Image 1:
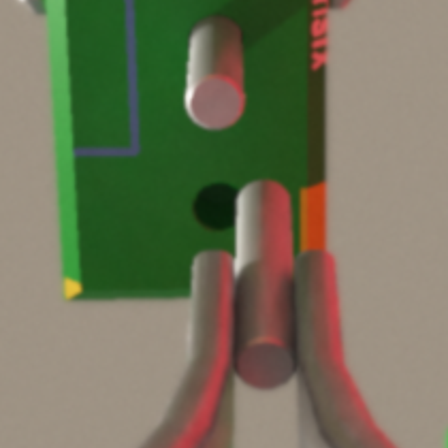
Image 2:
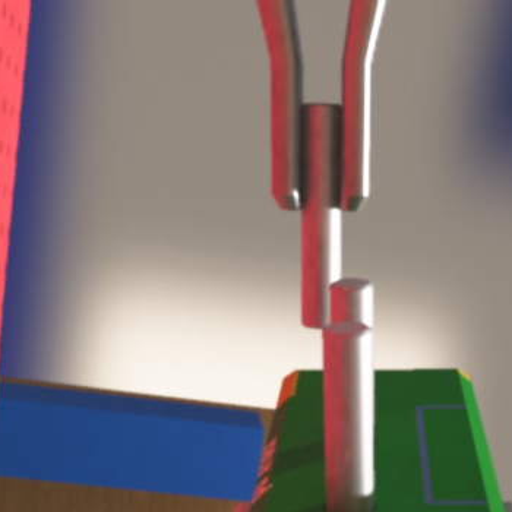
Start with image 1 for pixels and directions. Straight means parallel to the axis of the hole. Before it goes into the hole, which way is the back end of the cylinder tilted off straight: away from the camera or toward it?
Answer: The back end is tilted 6° away from the camera.
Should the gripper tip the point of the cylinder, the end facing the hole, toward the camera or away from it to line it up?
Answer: Away from it
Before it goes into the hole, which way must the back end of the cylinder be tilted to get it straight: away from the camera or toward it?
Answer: The back end must be tilted 6° toward the camera.
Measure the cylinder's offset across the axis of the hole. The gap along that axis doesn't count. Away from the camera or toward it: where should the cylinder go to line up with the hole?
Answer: Away from it
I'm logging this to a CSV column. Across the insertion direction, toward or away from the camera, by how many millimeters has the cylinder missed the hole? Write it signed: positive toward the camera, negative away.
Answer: 5
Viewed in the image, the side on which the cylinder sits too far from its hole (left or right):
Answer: Right
